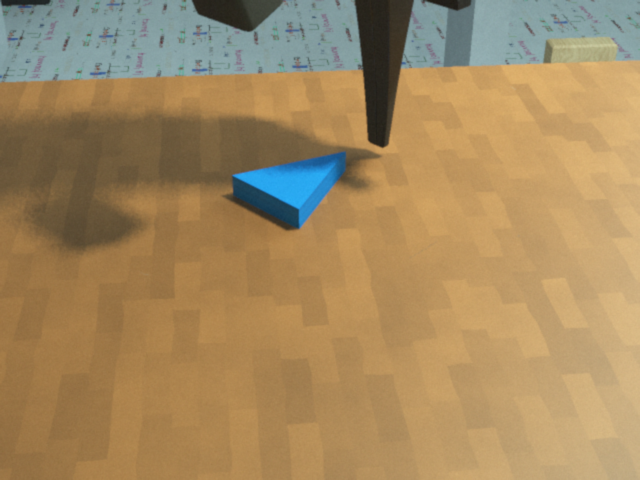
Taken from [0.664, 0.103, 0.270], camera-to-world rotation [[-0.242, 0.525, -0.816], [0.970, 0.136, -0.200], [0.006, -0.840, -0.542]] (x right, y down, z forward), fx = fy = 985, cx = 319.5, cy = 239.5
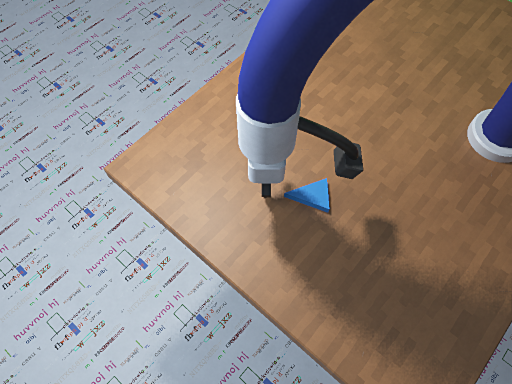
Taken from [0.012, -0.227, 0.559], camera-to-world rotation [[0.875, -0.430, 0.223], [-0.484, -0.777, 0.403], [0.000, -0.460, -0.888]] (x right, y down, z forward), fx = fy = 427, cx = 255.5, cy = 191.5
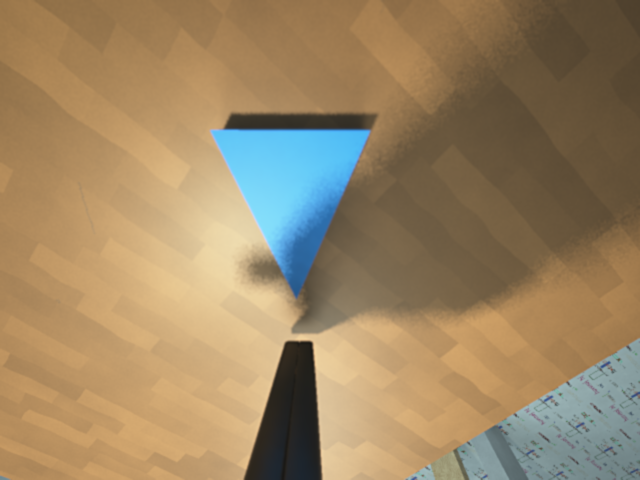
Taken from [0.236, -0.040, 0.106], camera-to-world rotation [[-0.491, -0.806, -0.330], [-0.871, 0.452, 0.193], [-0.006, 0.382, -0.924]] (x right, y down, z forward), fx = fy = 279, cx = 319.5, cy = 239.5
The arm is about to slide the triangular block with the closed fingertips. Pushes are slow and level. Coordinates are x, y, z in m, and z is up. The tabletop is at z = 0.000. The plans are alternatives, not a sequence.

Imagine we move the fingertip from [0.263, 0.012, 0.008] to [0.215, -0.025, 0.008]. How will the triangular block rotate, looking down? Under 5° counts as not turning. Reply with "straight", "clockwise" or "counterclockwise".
clockwise

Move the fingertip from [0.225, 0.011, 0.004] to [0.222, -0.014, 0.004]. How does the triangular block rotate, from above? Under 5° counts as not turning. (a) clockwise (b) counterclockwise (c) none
c

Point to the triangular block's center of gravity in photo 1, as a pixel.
[293, 187]

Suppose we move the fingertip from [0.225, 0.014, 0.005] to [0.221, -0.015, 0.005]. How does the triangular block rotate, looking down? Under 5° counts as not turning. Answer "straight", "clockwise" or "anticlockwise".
straight
